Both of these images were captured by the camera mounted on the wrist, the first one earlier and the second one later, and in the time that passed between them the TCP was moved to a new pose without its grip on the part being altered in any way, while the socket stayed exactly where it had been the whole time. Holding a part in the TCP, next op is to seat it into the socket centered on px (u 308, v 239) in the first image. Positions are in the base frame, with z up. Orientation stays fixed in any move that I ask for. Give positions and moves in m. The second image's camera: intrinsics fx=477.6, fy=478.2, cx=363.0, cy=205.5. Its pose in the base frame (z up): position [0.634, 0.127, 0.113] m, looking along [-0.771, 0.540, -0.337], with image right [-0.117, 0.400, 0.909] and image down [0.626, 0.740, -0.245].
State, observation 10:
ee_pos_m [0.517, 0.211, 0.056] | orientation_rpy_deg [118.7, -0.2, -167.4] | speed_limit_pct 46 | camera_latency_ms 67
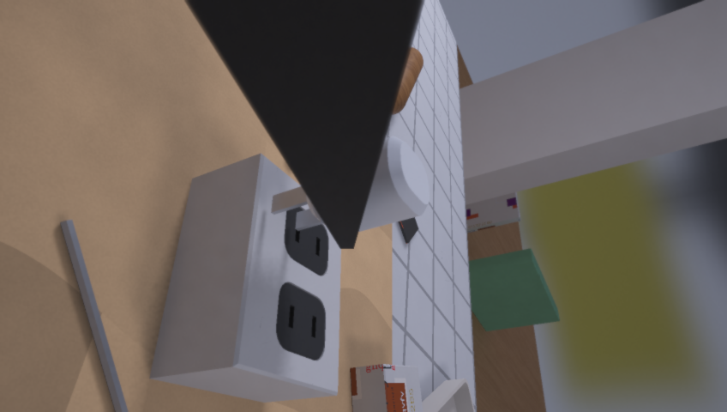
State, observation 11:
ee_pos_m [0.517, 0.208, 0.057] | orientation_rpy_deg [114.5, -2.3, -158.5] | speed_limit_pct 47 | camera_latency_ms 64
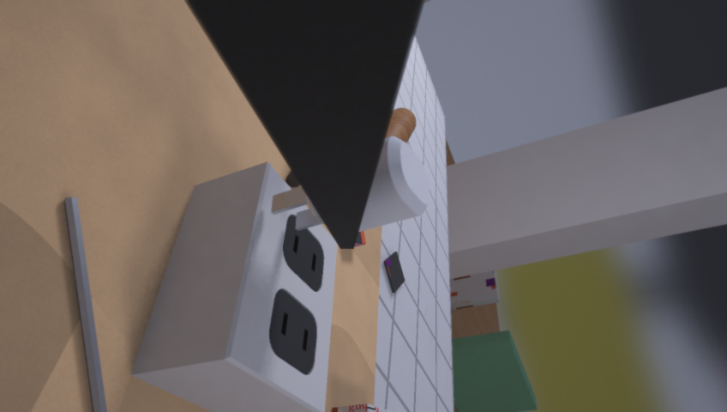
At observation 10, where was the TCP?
[0.517, 0.211, 0.056]

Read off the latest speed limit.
47%
